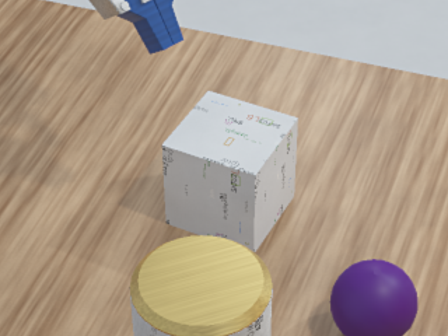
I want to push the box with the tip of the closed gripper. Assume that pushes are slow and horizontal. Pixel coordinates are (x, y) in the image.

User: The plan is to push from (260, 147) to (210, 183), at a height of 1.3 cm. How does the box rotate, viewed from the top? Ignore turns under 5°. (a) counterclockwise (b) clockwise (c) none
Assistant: a
